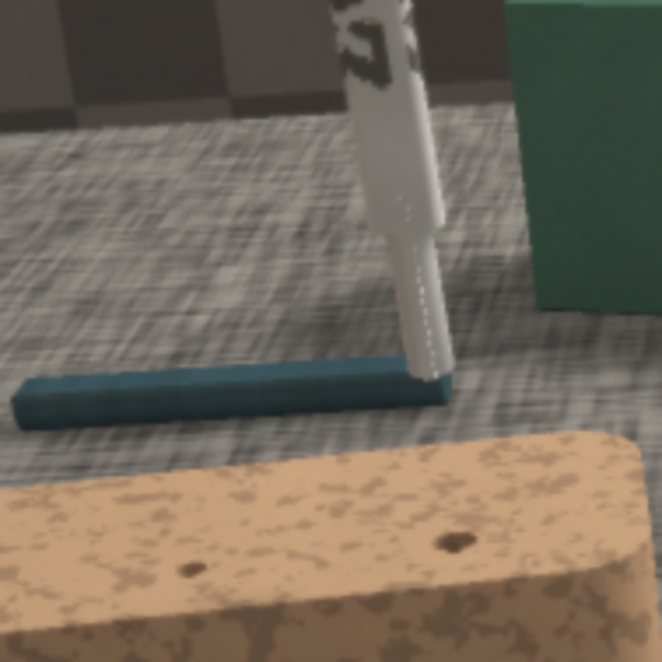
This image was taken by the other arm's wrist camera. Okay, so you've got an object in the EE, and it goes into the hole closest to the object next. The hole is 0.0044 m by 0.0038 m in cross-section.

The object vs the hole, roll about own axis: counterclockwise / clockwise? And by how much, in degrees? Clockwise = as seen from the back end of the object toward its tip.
Can't tell exactly from this view: somewhere between 20° clockwise and 11° counterclockwise. A closer look or another angle would help.

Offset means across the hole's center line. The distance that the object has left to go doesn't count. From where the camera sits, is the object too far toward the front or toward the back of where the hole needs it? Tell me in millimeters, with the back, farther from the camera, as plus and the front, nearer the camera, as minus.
-4.3 mm

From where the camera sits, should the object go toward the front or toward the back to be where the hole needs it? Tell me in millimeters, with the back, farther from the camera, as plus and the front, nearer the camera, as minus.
+4.3 mm

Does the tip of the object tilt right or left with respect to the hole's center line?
right

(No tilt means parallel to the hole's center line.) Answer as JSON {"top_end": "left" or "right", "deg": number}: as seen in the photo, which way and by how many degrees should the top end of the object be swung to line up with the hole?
{"top_end": "right", "deg": 2}

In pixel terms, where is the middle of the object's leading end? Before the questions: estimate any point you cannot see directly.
(431, 370)

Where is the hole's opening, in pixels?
(454, 541)

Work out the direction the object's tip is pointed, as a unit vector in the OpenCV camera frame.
[0.10, 0.93, 0.36]

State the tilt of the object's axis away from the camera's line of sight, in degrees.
70°

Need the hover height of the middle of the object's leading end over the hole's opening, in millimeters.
16.6 mm

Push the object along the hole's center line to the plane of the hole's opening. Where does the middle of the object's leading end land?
(455, 562)

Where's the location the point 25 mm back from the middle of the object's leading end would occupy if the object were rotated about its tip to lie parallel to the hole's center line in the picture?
(393, 61)
